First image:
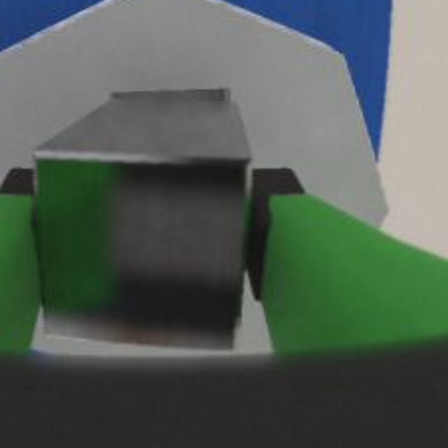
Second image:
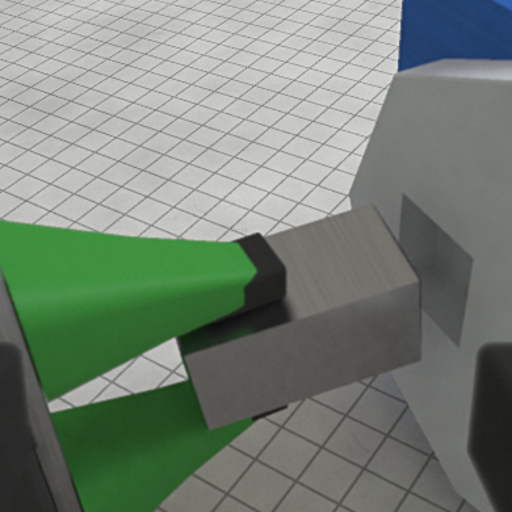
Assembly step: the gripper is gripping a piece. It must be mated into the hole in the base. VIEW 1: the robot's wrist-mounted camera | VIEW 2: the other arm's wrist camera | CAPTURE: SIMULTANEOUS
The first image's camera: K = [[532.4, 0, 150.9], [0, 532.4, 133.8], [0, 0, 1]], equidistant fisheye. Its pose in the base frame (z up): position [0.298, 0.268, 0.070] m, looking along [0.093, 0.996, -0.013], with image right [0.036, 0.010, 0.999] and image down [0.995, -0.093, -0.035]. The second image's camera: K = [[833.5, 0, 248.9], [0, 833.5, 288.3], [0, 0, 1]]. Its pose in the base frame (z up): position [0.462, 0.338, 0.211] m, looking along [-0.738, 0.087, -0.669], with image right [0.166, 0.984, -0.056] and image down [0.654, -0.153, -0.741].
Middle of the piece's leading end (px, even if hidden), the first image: (173,160)
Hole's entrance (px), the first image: (171,146)
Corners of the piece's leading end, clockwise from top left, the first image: (115,101), (234,104), (229,217), (116,212)
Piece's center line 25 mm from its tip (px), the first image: (162,192)
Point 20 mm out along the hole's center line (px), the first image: (175,181)
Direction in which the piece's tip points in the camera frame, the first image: [0.12, -0.19, 0.97]
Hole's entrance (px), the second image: (430,270)
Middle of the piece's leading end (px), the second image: (398,281)
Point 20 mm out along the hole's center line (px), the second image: (361,296)
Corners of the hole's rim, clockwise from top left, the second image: (402,192), (473,258), (459,348), (395,280)
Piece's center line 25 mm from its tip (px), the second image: (302,312)
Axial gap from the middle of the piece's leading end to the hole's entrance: 9.2 mm
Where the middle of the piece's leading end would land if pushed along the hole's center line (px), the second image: (430,269)
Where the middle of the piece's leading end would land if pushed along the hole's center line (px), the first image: (172,145)

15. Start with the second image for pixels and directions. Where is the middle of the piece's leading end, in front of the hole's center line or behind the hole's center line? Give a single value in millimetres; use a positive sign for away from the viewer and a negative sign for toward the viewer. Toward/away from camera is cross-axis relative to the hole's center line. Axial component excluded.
0.1

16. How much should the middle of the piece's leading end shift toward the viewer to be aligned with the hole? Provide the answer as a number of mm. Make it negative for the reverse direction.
0.1

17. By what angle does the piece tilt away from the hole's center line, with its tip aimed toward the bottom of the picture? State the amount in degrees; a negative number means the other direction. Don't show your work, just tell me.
3

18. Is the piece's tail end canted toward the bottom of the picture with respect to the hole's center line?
No

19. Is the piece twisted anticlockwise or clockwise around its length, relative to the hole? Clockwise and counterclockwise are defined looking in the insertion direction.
Clockwise

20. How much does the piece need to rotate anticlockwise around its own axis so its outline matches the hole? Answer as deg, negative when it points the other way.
2

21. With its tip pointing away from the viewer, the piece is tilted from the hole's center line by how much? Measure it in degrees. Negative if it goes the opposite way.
-12

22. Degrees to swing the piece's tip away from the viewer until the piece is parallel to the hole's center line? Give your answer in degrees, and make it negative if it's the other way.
12
